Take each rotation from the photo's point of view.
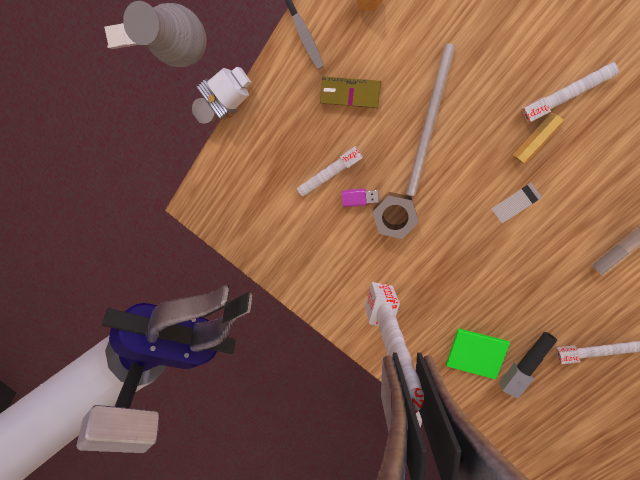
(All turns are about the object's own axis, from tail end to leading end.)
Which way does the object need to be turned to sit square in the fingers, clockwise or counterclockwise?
counterclockwise
